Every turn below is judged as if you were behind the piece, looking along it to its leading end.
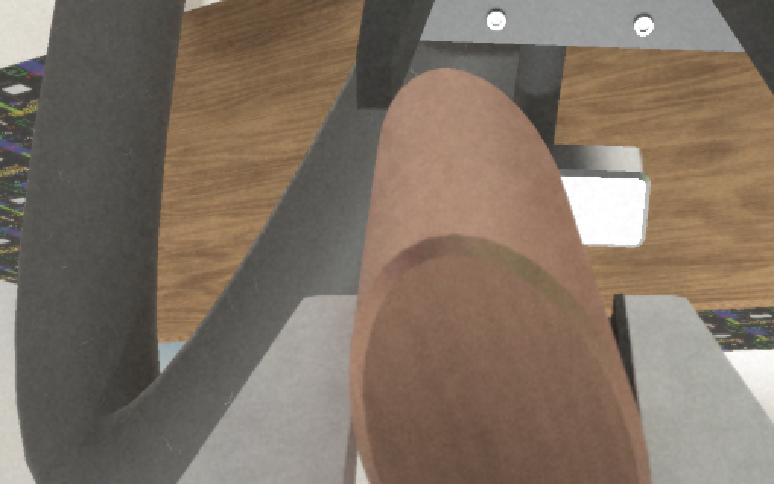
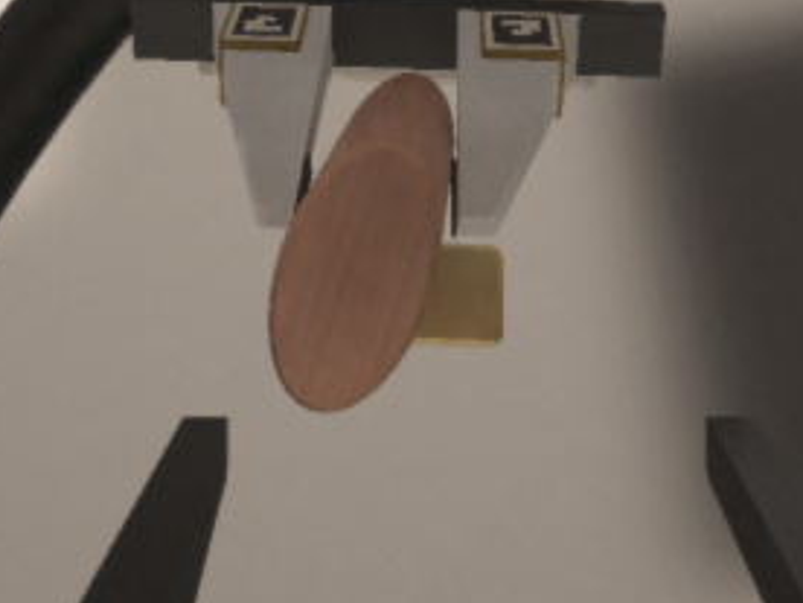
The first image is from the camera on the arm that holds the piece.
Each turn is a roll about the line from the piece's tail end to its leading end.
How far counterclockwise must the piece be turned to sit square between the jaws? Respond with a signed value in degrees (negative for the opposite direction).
-17.2
